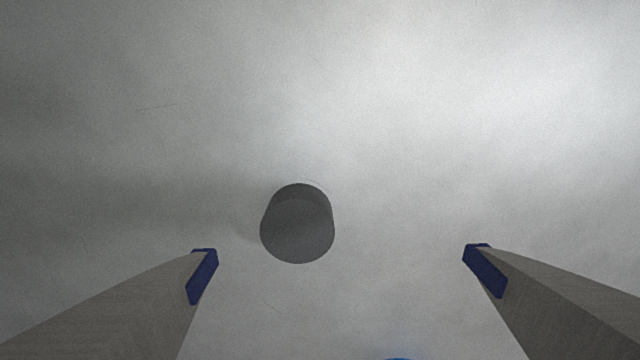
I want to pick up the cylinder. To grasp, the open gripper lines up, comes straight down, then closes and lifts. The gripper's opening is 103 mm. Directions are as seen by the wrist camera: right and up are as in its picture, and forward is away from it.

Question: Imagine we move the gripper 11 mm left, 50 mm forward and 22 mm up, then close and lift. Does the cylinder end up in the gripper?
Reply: No
